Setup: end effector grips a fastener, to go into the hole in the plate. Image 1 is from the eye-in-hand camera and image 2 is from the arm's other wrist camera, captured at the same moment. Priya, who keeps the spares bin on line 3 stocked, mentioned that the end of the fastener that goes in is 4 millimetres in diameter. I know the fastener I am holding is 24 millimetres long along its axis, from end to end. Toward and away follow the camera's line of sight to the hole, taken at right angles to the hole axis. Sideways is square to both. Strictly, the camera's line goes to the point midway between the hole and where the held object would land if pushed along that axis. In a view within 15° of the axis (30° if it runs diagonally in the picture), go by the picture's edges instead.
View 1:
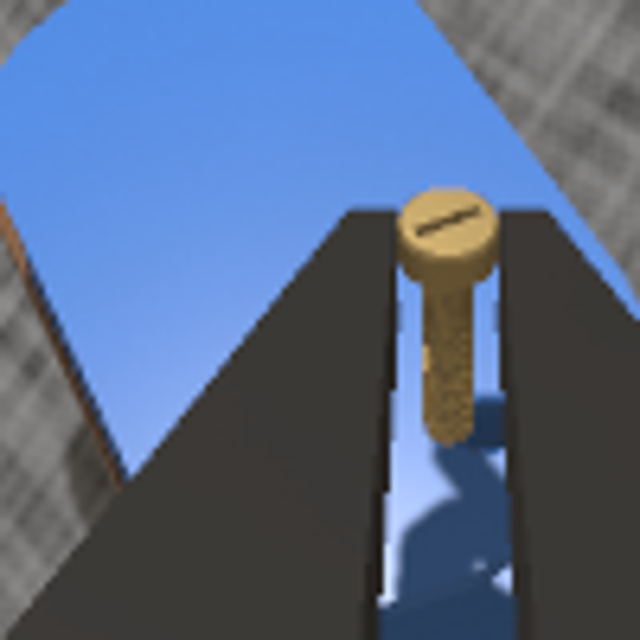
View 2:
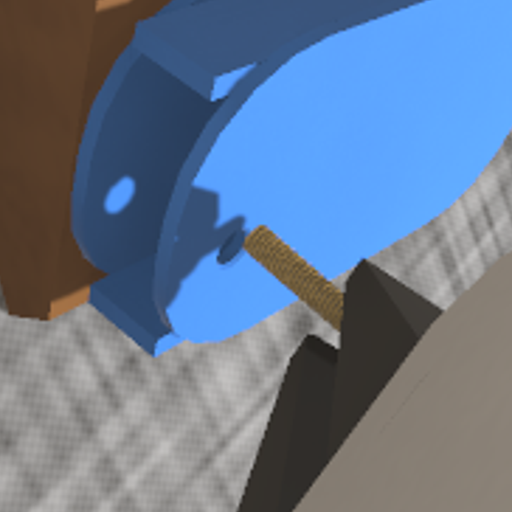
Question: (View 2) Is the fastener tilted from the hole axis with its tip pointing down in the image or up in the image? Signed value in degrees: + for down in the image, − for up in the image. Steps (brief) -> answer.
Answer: Tip at [253, 237]
10 mm back along its center line: [315, 290]
If it were straight, that would be at [316, 284]
The difference has a component of 5.2 px down in the image
At about 8.81 px/mm, that's 5.2 / 8.81 = 0.6 mm
Its rear end leans asin(0.6 / 10) = 3° that way, so its tip points up in the image
Answer: -3

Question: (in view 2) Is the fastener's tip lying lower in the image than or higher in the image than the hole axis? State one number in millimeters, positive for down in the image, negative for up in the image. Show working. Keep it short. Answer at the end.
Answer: Tip at [253, 237], hole at [234, 248]
Gap along the axis ≈ 2.3 mm
Pushed straight in, it lands at [239, 226]
Its miss has a component of 21.3 px up in the image
Scale that way ≈ 8.49 px/mm
Offset = 21.3 / 8.49 = 2.5 mm
Answer: -2.5

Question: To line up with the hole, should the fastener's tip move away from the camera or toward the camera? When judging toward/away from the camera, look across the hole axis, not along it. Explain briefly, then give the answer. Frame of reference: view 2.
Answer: View 2: tip at [253, 237], hole at [234, 248]
View 1: tip at [448, 425], hole at [487, 423]
Let g be the gap along the axis, d the offset away from view 2's camera, and s the offset downward in view 2
s ≈ -2.5 mm
In view 2 it looks 1.0 mm out along the axis: 0.89 g + 0.45 d = 1.0
In view 1 it looks 0.2 mm out along the axis: 0.56 g + 0.77 d - 0.3 s = 0.2
Solving: g = 2.3 mm, d = -2.4 mm
Answer: away

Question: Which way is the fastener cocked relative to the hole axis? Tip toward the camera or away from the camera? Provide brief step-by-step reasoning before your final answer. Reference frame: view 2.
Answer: If it were straight, the fastener would be seen about 64° from end-on
It's seen about 69° from end-on
Its rear end leans 69 - 64 = 5° away from the camera, so its tip points toward the camera
Answer: toward
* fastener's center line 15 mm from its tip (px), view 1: [448, 300]
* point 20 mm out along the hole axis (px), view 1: [469, 270]
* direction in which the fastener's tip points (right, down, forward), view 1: [0.00, 0.75, 0.66]
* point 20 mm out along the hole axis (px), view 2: [360, 345]
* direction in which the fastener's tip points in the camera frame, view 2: [-0.73, -0.60, 0.32]
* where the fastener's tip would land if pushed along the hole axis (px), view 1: [450, 441]
